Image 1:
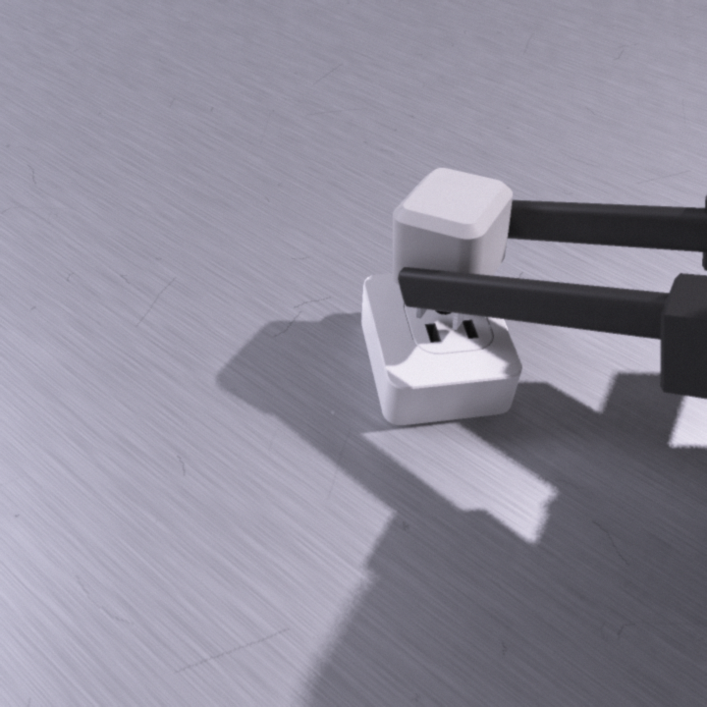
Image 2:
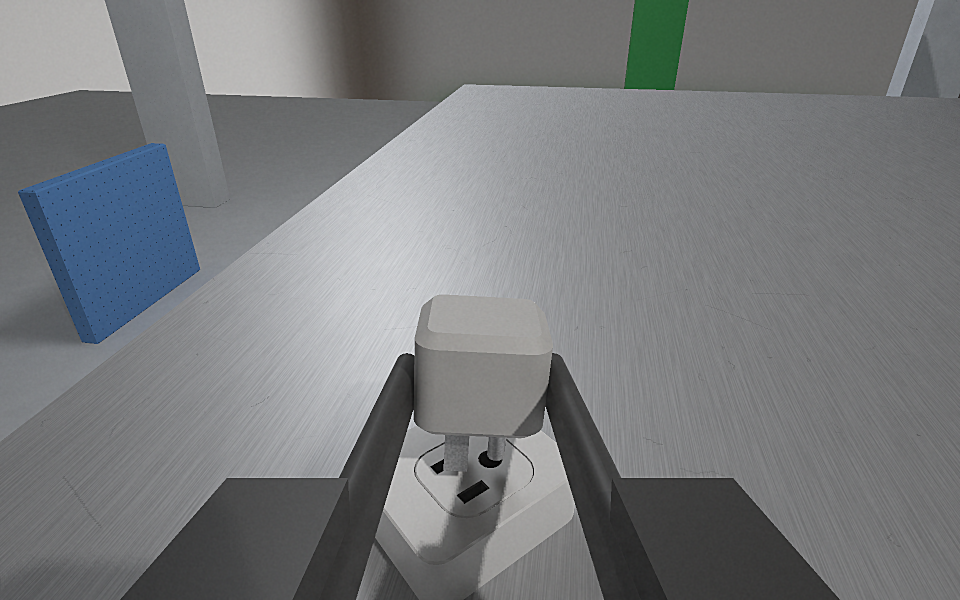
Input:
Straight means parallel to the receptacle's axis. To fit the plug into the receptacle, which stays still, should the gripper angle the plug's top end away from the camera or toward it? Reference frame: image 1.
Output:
Angle the top end 5 degrees toward the camera.
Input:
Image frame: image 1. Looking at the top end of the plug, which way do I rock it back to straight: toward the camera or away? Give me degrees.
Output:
Toward the camera, 5°
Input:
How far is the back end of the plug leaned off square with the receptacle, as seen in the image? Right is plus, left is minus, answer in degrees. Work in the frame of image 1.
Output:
-5°
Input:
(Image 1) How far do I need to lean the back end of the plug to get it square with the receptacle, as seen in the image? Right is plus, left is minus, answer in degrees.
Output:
5°
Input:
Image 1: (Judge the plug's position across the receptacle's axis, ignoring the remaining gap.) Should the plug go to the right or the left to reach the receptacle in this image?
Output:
The right
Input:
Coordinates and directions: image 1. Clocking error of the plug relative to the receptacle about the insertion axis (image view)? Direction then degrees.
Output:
CW 38 deg
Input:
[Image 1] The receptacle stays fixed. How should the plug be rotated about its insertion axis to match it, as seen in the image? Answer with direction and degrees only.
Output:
counterclockwise 38 degrees
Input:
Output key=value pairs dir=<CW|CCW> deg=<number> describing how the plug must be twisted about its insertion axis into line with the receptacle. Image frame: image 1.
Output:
dir=CCW deg=38
